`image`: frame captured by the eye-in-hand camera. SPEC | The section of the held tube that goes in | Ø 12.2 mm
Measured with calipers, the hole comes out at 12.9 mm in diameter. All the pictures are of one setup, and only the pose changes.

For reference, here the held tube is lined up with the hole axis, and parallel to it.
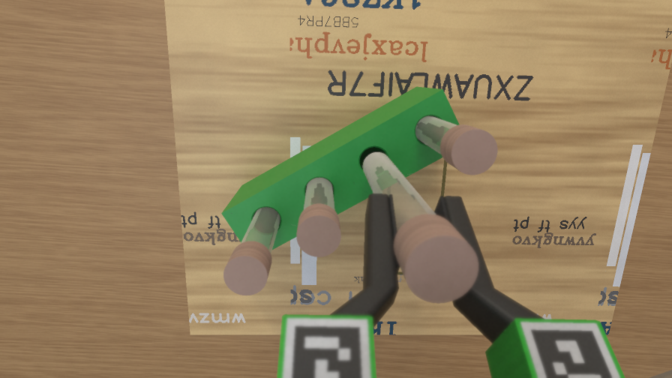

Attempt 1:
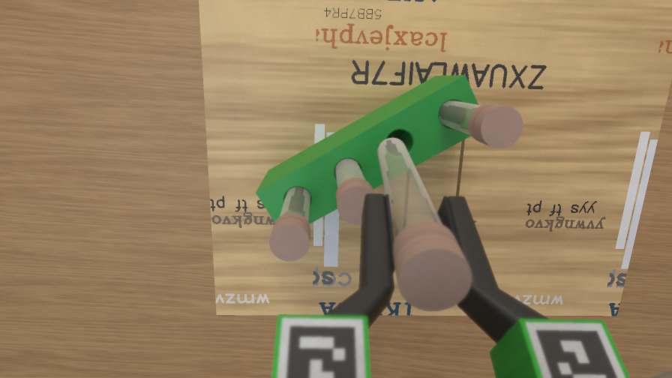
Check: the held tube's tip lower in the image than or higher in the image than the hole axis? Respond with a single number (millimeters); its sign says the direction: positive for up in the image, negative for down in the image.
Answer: 0

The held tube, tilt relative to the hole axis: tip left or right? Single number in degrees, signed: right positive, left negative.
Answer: 4

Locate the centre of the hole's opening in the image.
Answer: (399, 143)

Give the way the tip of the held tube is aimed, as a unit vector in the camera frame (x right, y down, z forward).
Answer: [0.04, -0.35, 0.94]

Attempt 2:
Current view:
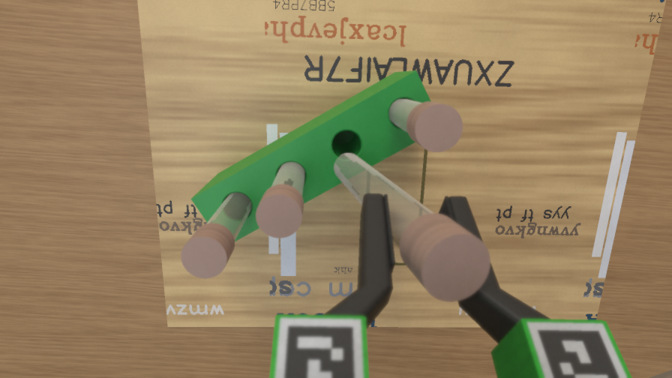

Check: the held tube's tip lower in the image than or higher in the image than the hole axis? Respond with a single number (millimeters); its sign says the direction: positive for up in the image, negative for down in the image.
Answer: -8

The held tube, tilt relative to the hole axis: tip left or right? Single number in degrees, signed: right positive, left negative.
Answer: -9

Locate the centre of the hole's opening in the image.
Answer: (346, 145)

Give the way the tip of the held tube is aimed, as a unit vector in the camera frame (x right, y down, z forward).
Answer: [-0.20, -0.26, 0.95]

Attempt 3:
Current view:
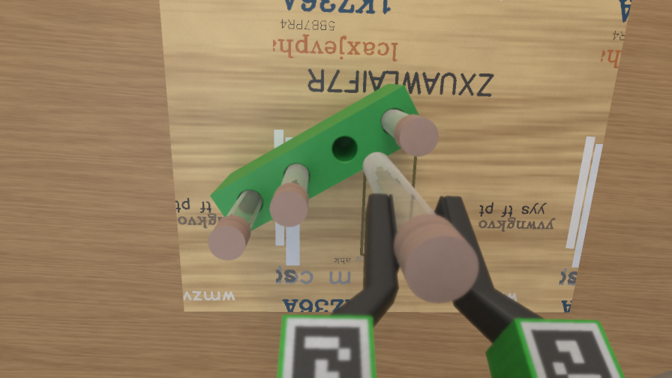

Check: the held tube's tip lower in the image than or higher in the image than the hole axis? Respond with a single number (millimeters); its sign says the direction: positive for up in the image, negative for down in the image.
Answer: -1

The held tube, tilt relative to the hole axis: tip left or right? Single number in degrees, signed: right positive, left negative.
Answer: 0

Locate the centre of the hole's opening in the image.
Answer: (344, 149)

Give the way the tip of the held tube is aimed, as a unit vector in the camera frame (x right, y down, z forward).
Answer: [-0.04, -0.26, 0.96]

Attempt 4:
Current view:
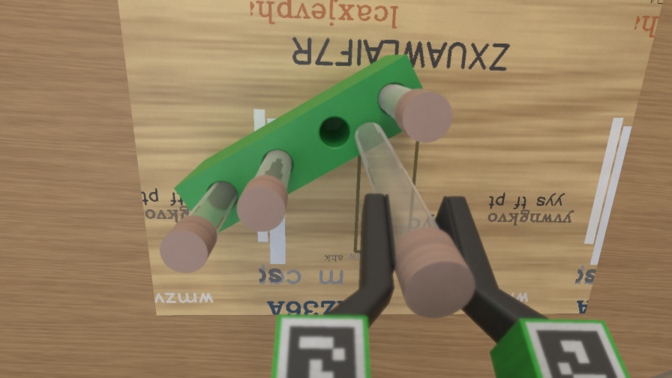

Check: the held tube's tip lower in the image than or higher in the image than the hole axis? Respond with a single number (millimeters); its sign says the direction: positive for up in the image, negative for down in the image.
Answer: -1

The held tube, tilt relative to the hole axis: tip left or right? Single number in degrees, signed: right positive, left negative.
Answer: -2

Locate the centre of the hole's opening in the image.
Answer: (334, 132)

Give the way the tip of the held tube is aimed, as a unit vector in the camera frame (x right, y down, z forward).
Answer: [-0.08, -0.44, 0.90]

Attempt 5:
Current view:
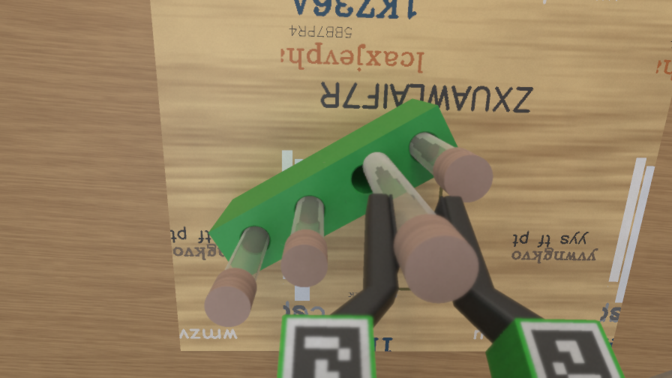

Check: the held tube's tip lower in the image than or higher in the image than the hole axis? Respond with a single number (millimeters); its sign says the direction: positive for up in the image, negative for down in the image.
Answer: 6

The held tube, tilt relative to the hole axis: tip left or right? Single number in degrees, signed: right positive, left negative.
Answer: 0

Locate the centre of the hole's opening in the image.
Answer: (366, 179)

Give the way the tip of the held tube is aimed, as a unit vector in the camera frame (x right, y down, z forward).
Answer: [-0.04, -0.26, 0.96]

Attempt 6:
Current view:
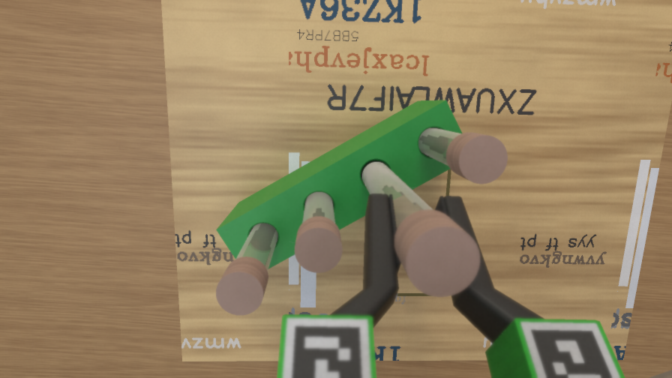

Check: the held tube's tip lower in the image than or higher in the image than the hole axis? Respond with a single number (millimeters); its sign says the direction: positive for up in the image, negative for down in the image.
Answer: 0

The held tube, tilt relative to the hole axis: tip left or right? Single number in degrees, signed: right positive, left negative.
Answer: 0

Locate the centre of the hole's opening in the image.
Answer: (375, 174)

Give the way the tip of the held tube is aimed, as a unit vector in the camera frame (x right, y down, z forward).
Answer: [-0.04, -0.20, 0.98]

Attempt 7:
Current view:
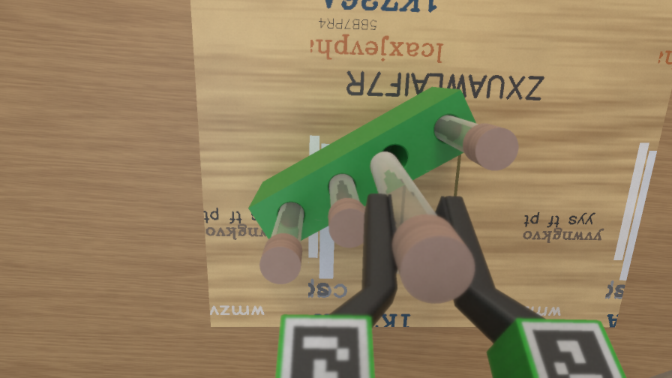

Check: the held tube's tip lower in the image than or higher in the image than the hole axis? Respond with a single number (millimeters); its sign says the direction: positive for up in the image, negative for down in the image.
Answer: 1

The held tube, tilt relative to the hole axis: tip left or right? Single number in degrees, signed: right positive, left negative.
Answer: 2

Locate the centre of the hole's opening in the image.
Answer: (394, 158)

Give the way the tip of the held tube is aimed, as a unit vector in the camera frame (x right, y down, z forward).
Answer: [0.00, -0.27, 0.96]
